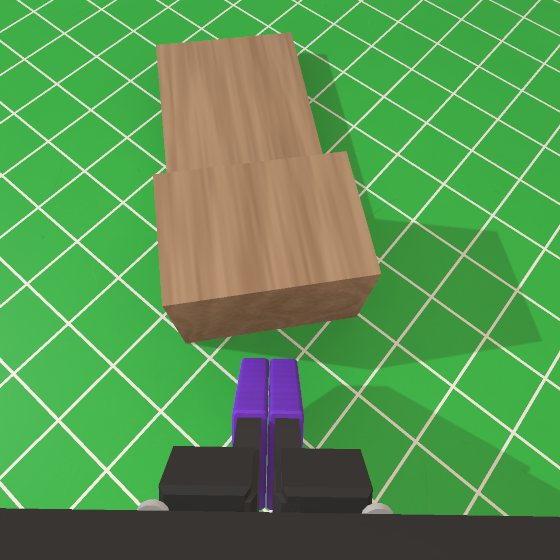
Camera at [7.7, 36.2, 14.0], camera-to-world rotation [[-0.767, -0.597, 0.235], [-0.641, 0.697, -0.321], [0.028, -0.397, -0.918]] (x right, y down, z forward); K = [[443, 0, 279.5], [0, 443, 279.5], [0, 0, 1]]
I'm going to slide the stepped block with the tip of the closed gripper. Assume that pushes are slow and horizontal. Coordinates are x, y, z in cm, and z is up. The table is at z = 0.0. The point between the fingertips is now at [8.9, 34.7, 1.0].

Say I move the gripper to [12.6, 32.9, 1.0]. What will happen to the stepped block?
It slides, and turns clockwise by about 15° (seen from above).

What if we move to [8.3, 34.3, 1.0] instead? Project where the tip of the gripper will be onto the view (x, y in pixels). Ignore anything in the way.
[295, 399]
